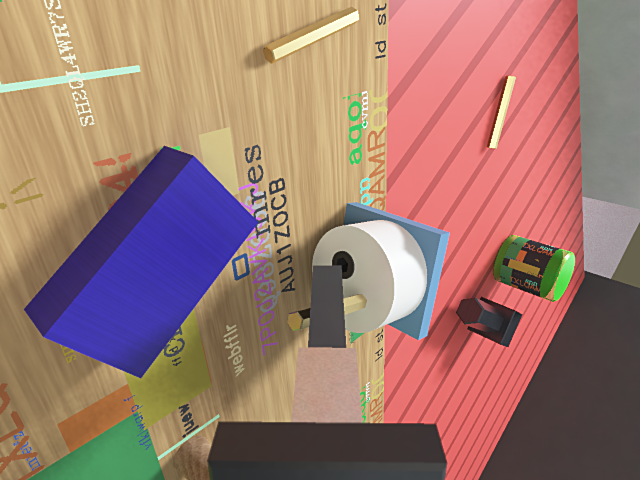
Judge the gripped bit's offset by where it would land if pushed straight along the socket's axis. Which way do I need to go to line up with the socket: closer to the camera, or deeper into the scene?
Deeper into the scene.

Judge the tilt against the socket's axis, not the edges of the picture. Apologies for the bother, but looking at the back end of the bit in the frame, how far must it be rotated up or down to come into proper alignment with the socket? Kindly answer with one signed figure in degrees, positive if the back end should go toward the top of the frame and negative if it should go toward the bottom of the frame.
-2°

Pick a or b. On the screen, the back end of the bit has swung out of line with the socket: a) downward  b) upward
b

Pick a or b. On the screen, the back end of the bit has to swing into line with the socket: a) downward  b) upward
a

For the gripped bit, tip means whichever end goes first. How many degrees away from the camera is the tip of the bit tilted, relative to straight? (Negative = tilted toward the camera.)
15°

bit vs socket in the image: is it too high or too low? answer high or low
low

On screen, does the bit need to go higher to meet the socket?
Yes
